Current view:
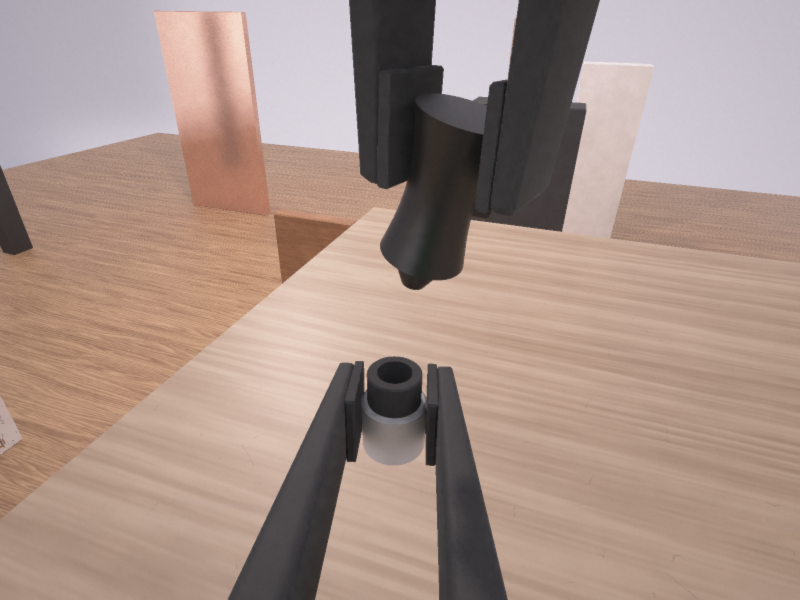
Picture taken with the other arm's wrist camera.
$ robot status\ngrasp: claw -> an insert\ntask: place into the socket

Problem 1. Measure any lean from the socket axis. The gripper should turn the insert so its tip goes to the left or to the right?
So the tip goes to the right.
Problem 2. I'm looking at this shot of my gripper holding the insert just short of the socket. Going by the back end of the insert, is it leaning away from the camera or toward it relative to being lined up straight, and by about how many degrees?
Toward the camera, 8.9°
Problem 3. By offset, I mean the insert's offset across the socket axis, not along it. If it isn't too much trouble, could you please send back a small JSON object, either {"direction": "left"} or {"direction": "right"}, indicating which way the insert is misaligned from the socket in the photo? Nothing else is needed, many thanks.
{"direction": "right"}
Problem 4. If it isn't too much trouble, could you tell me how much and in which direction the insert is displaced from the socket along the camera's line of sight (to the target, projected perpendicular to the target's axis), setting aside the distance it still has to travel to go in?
2 mm toward the camera
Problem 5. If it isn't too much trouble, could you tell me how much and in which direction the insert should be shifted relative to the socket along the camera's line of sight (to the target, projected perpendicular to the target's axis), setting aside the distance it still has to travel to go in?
2 mm away from the camera
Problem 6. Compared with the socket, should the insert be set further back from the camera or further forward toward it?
Further back
